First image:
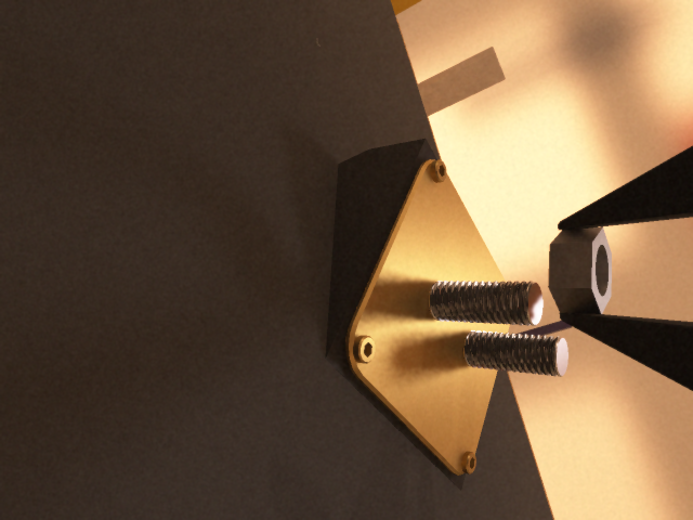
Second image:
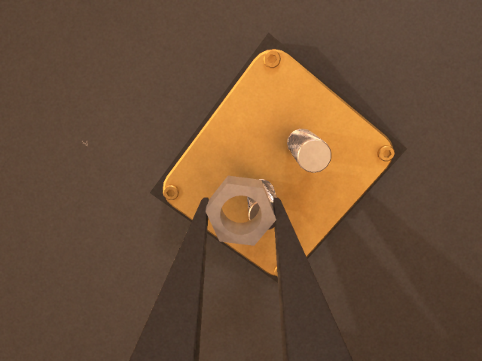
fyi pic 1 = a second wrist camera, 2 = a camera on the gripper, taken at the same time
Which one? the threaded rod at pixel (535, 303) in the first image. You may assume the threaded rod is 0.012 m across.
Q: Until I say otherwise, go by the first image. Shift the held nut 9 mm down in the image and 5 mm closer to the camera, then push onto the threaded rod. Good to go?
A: Yes. It's already straight, so go ahead.
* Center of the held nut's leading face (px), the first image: (560, 270)
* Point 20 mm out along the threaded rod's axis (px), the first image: (620, 306)
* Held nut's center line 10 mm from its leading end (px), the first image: (601, 270)
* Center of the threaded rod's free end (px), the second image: (264, 215)
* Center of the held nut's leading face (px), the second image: (240, 204)
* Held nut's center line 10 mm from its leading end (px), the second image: (240, 215)
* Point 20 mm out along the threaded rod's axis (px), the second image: (269, 238)
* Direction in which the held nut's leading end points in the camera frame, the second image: [0.00, -0.26, 0.97]
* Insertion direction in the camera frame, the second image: [0.00, -0.26, 0.97]
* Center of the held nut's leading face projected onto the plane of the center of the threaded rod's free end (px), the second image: (240, 200)
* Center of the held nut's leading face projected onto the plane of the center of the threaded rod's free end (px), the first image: (542, 270)
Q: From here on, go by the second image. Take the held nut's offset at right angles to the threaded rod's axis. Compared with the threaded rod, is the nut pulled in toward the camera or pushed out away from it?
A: Pulled in
